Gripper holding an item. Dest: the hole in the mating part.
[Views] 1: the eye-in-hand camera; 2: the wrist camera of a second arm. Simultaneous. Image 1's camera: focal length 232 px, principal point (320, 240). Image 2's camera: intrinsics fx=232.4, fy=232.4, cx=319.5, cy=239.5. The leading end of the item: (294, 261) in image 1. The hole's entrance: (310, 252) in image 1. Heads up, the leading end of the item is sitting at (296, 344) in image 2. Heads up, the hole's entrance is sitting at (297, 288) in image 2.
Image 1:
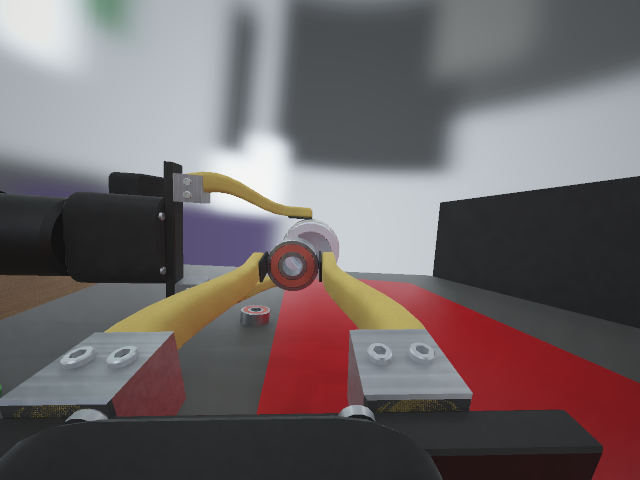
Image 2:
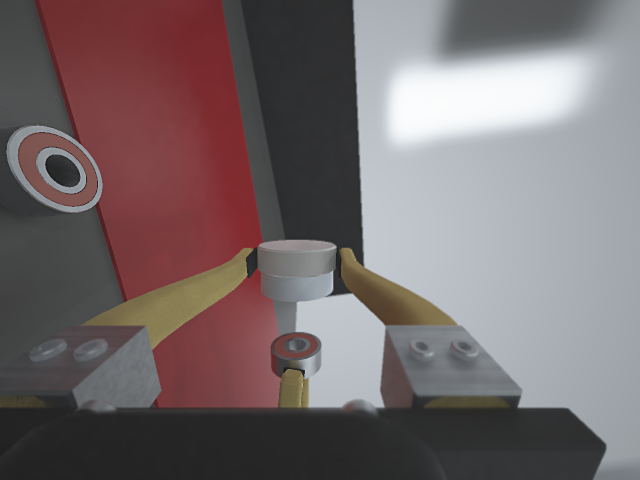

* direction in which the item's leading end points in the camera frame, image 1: [-0.02, -0.15, 0.99]
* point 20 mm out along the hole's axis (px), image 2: (297, 323)
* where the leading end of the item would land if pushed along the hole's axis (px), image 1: (298, 250)
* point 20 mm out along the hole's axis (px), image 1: (309, 259)
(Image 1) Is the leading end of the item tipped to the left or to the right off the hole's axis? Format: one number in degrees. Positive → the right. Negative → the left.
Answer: 0
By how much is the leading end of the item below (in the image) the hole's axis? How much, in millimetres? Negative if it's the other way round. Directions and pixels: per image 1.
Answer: -0.8
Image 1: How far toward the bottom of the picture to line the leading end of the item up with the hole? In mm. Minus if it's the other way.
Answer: 0.8
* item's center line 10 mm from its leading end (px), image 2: (296, 362)
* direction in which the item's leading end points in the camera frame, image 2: [0.00, -0.99, -0.11]
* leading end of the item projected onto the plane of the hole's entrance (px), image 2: (296, 293)
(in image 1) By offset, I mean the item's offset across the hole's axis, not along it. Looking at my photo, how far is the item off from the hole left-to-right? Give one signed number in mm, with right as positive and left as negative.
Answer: -8.2 mm
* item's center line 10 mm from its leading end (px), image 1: (292, 265)
